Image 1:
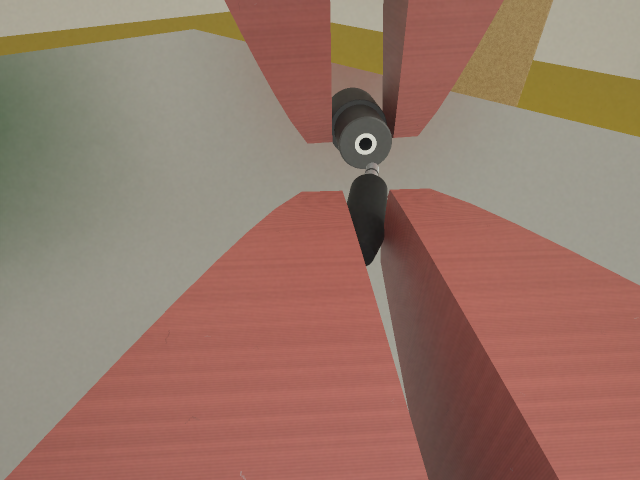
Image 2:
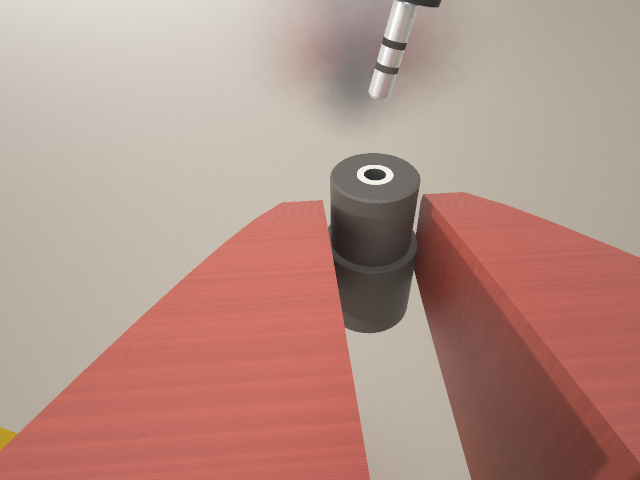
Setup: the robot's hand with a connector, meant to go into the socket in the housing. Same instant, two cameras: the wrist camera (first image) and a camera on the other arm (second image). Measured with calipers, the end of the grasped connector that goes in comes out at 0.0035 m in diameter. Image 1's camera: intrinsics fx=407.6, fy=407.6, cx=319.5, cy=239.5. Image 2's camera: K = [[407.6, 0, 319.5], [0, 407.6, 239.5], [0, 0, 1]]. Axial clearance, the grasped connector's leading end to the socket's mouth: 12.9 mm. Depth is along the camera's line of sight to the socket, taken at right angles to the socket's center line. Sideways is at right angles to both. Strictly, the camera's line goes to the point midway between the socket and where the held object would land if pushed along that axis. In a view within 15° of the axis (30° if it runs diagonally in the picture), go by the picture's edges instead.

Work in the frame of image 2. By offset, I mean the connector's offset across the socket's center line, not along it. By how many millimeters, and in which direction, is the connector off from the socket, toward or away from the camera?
2.3 mm away from the camera
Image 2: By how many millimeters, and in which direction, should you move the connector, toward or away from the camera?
2.3 mm toward the camera
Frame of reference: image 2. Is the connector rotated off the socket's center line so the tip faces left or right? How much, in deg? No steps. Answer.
left, 13°
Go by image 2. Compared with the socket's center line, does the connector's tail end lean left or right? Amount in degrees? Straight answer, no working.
right, 13°
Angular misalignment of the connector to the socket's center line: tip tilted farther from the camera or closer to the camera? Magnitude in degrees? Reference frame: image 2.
closer, 4°
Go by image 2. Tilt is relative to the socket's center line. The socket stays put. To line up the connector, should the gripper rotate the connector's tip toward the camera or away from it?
Rotate the tip 4° away from the camera.
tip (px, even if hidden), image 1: (372, 167)
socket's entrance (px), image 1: (365, 144)
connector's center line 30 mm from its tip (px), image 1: (363, 225)
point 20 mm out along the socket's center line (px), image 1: (378, 169)
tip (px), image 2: (378, 97)
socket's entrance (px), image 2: (374, 174)
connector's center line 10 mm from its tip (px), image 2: (398, 29)
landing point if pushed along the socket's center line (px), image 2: (373, 167)
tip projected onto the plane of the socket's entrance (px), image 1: (365, 151)
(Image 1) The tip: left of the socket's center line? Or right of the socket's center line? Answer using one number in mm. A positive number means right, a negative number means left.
-1.1
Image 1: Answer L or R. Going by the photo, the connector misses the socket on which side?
L
